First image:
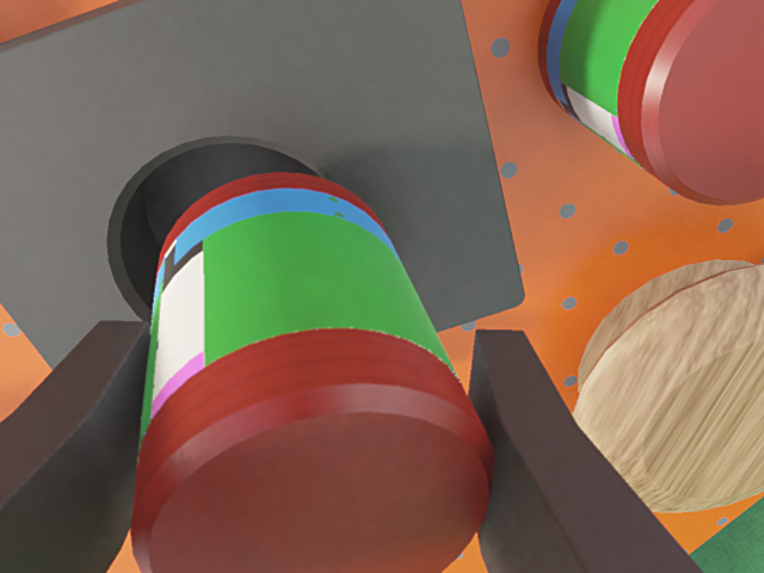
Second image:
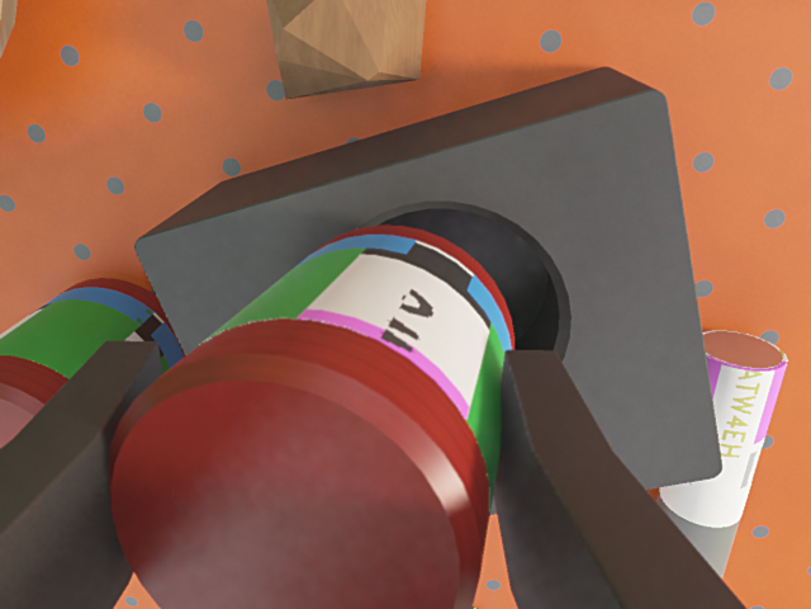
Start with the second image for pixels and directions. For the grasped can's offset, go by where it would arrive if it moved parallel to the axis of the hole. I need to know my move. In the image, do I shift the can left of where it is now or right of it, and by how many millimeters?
Right of it, 7.8 mm
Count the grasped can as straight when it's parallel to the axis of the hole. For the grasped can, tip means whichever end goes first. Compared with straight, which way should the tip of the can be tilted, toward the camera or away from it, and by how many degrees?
Toward the camera, 2°
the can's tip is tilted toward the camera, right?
no
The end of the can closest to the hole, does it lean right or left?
It leans right.
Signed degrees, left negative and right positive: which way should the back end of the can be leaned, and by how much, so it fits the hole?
+7°
